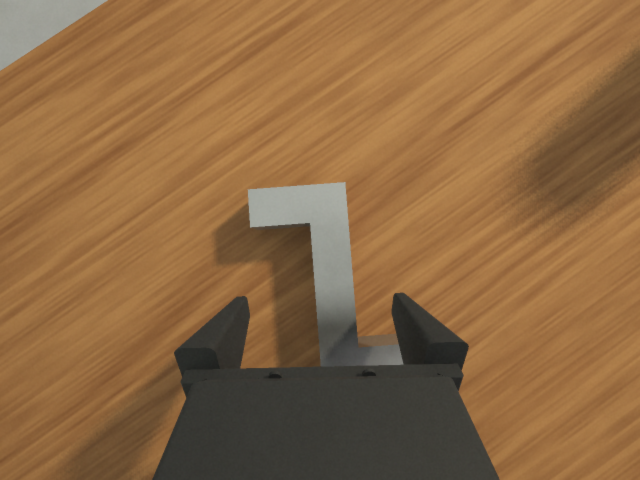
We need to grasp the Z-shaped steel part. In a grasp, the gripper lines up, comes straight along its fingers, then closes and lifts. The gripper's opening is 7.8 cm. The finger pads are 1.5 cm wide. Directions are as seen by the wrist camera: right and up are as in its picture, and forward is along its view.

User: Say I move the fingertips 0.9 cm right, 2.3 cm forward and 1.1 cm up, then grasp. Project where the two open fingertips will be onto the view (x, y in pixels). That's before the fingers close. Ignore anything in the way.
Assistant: (272, 280) and (398, 277)

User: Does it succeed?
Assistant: Yes
